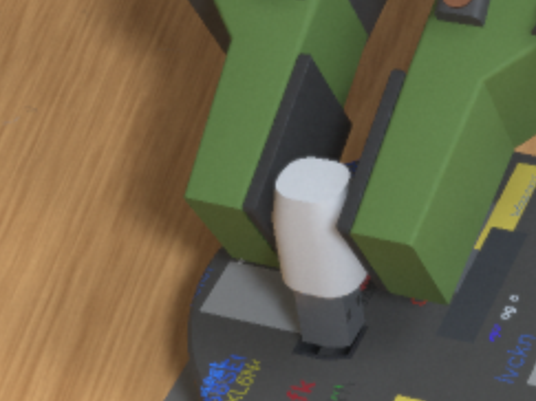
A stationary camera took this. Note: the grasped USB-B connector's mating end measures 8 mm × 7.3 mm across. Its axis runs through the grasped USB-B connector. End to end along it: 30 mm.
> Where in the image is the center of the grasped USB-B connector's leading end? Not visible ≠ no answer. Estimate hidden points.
[335, 329]

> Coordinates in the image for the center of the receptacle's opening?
[332, 336]

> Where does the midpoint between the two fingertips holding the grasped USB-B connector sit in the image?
[316, 251]

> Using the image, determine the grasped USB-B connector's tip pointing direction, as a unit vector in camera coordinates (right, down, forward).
[0.18, 0.73, 0.66]

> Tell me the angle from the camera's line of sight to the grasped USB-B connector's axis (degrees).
46°

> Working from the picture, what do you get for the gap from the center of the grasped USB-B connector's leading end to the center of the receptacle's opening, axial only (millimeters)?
1 mm

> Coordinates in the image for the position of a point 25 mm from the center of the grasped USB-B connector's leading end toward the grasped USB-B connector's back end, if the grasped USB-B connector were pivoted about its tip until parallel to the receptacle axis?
[315, 208]

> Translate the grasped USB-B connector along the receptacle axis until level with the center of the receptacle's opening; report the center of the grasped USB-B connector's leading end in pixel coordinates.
[336, 334]

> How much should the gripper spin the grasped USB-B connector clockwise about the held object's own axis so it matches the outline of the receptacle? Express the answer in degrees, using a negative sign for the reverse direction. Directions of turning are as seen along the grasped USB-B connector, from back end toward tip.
-1

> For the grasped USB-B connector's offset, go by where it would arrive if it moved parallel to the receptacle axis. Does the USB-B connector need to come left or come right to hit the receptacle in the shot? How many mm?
Left, 1 mm

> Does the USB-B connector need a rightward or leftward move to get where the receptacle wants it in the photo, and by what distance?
Leftward, 1 mm

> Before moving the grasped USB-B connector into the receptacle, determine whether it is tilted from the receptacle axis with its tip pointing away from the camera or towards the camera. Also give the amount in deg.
towards, 1°
